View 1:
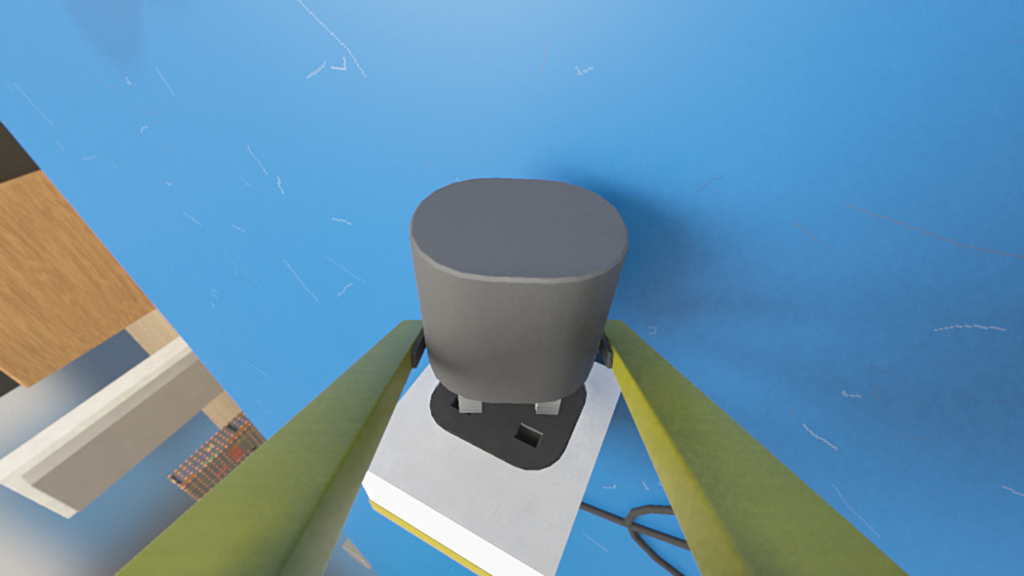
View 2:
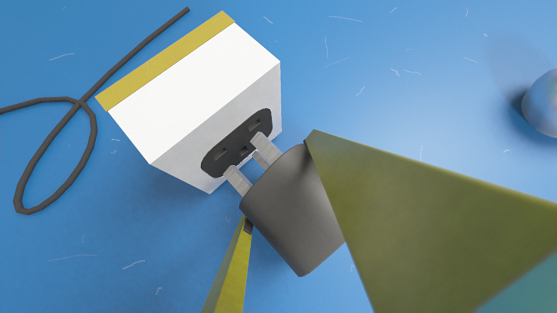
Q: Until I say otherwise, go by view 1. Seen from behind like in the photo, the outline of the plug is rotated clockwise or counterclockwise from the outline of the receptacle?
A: counterclockwise
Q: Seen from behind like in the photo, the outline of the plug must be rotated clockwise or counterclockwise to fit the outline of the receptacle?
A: clockwise
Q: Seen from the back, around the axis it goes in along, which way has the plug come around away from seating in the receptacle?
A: Counterclockwise
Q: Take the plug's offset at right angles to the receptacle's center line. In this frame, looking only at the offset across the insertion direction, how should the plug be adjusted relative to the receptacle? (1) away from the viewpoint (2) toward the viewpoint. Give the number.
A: 2
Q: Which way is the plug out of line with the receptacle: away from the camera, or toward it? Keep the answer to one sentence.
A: It is out of line away from the camera.
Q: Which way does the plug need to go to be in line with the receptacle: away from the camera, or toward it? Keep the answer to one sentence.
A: It needs to go toward the camera.
